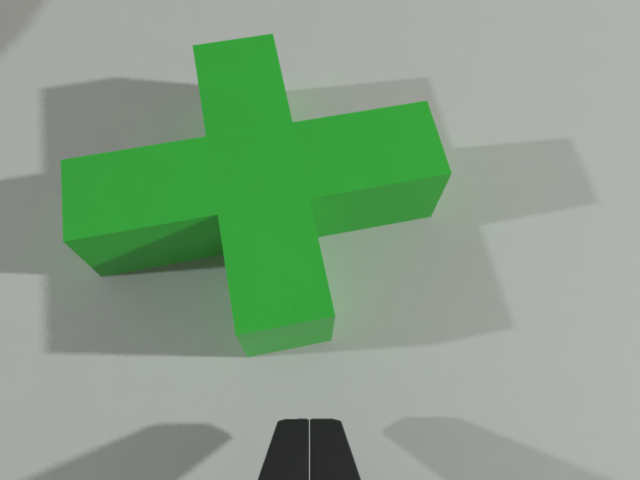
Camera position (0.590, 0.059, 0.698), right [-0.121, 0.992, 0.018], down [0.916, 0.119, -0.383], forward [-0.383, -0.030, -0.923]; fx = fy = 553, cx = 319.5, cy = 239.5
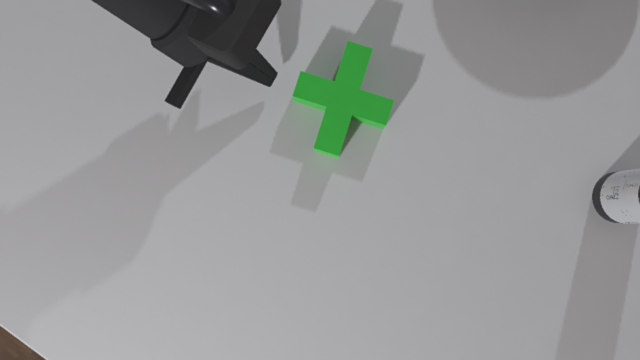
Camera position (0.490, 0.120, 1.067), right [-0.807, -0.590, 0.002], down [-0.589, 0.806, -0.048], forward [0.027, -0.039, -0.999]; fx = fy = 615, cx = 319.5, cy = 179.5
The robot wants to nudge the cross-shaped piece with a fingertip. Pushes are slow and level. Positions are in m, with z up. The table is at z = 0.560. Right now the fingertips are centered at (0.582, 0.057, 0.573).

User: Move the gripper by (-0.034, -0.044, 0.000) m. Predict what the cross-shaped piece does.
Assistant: It slides, and turns clockwise by about 30° (seen from above).
